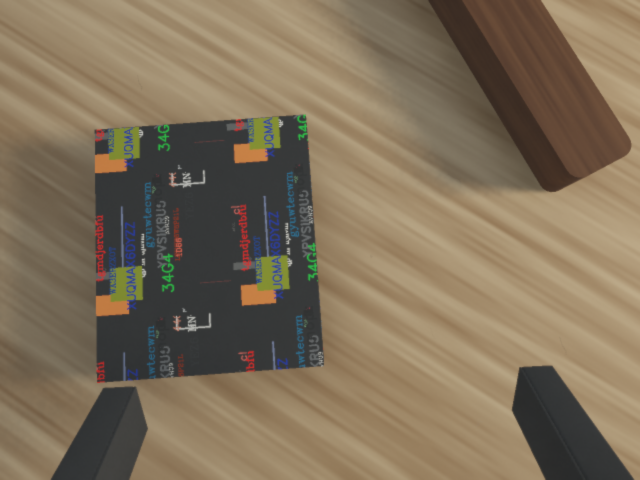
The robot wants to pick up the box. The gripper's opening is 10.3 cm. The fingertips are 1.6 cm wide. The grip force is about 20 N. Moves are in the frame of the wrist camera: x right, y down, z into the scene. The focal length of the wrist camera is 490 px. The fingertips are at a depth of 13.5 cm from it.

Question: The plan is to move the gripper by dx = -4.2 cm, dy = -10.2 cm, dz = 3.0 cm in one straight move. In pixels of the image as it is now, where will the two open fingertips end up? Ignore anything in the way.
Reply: (50, 73) and (354, 58)

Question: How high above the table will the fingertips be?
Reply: 5.6 cm

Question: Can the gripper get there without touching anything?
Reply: Yes

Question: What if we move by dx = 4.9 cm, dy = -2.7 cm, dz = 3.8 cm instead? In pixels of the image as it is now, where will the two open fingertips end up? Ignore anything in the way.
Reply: (321, 293) and (611, 279)

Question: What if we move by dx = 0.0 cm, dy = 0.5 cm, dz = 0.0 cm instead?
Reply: (142, 425) and (515, 407)

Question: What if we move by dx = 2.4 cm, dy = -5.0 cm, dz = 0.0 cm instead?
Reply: (229, 226) and (602, 207)

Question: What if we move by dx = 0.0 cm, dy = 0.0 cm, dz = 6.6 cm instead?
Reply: (200, 352) and (451, 340)

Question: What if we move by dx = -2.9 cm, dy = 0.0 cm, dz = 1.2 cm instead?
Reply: (61, 394) and (403, 376)

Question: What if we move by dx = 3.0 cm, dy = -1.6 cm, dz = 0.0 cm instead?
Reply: (251, 349) and (624, 330)

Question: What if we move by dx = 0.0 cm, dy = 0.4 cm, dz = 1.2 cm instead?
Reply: (156, 407) and (499, 389)
